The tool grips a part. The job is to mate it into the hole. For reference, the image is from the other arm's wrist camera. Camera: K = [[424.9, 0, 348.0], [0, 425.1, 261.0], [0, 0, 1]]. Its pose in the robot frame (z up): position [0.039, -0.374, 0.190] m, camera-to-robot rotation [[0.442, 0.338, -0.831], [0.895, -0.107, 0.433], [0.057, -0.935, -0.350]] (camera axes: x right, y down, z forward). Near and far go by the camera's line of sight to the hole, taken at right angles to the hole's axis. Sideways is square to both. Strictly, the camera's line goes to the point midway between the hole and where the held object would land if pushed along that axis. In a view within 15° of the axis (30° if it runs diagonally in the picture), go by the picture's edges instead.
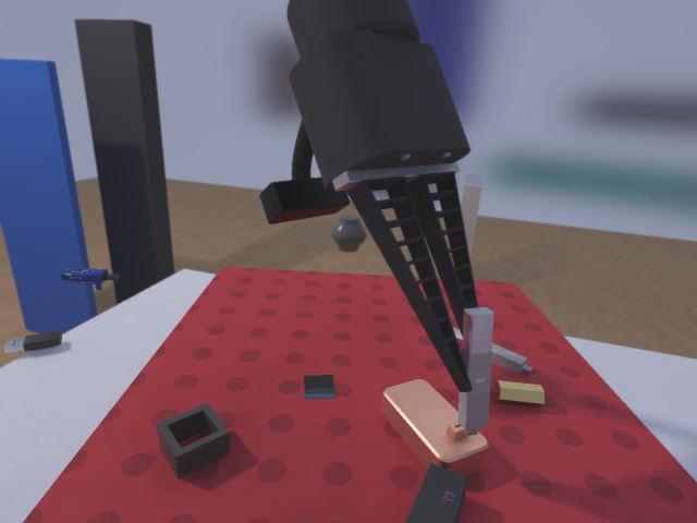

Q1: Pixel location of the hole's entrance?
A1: [459, 425]

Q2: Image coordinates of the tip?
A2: [472, 434]

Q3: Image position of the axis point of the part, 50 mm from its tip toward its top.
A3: [476, 351]

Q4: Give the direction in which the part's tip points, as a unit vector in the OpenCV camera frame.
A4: [0.03, 0.97, 0.26]

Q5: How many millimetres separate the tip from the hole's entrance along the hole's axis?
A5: 1 mm

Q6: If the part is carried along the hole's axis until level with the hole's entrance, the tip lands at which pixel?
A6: [471, 436]

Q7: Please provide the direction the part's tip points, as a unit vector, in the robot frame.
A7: [0.13, 0.03, -0.99]

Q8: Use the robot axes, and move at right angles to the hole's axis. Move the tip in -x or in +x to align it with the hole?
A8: -x

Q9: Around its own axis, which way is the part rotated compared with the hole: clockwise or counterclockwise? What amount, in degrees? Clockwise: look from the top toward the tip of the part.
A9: Unclear from this view: probably between 26° clockwise and 10° counterclockwise. A closer look or another angle would help.

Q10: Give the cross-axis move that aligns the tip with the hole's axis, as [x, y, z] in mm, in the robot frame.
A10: [-9.5, -0.2, 0.0]

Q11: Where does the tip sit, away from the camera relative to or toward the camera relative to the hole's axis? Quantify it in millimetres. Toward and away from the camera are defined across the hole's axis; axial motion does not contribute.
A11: toward, 6 mm

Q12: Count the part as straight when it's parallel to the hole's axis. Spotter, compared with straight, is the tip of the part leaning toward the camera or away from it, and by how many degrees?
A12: Toward the camera, 3°

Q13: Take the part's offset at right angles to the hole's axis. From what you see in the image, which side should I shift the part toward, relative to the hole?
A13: The left

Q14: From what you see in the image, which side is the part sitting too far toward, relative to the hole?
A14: The right

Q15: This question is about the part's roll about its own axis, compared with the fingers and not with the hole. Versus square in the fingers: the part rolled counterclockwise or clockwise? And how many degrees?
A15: Can't tell exactly from this view: probably between 50° clockwise and 14° clockwise. I'd look again from closer, or from another side.

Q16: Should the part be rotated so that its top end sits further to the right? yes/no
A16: yes

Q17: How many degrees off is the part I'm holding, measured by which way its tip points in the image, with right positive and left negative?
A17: 7°
